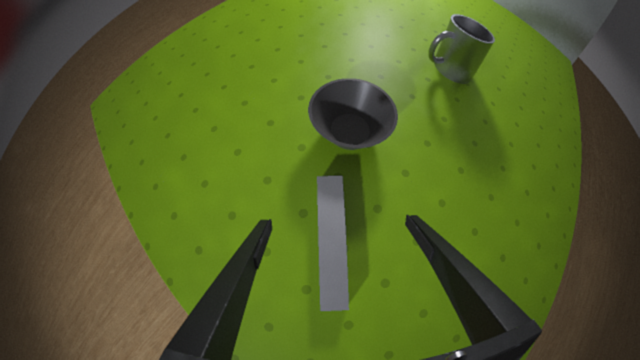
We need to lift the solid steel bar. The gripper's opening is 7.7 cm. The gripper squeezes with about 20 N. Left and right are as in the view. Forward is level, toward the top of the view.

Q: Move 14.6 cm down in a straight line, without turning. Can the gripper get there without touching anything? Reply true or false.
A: false
